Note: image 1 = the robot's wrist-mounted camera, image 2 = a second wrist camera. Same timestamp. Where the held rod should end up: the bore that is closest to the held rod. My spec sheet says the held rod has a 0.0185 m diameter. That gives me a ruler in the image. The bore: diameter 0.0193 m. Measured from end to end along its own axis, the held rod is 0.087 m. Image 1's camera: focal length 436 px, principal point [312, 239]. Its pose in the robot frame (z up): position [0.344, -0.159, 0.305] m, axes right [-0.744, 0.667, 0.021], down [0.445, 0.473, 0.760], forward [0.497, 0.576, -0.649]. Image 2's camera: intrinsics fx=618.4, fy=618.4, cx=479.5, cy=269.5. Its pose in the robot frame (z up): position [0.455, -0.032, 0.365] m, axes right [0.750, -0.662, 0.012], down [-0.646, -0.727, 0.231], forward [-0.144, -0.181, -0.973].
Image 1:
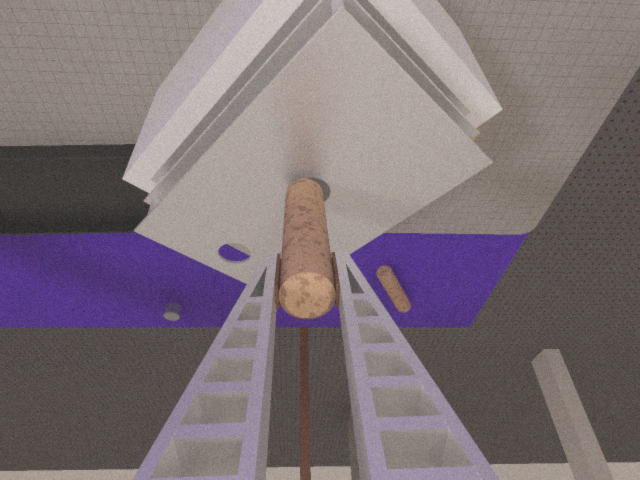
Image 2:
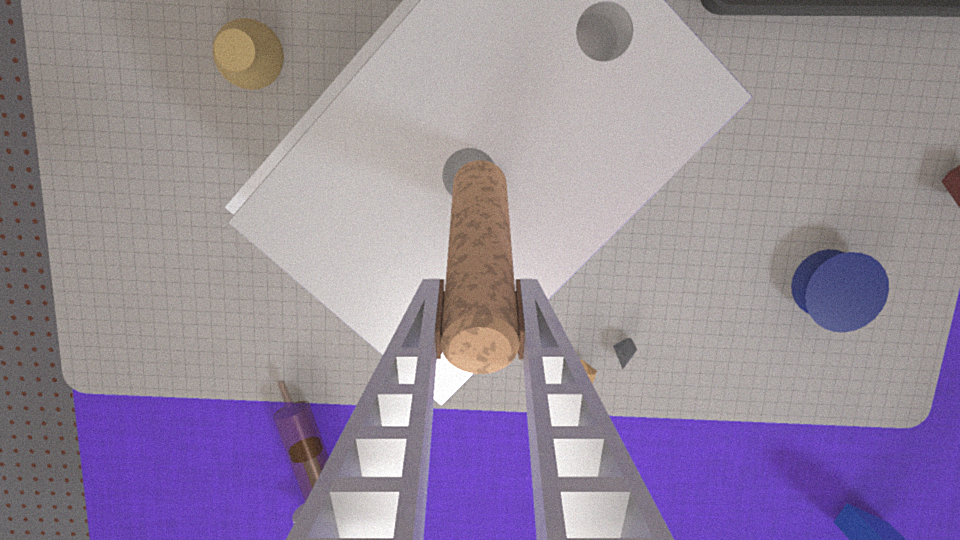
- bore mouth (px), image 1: [311, 192]
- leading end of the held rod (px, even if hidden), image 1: [304, 194]
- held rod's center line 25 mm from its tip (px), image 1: [304, 216]
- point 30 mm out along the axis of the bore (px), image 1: [312, 237]
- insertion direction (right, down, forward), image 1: [-0.02, -0.76, 0.65]
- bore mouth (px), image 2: [469, 175]
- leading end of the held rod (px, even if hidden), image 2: [480, 182]
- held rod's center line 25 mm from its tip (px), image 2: [480, 217]
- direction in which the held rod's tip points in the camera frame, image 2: [0.00, -0.56, 0.83]
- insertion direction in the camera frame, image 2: [-0.01, -0.23, 0.97]
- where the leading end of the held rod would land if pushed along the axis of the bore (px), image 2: [479, 181]
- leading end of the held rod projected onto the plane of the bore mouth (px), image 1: [304, 189]
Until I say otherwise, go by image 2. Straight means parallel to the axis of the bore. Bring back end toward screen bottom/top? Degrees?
Toward screen top, 21°
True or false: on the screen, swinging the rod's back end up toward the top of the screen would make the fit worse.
False
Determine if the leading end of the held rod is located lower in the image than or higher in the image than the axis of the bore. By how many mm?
2.0 mm lower
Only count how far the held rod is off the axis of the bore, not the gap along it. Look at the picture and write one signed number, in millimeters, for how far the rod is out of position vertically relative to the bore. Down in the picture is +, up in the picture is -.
+2.0 mm
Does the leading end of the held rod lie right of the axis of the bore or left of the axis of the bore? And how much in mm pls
3.6 mm right
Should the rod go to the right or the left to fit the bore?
It should go to the left.
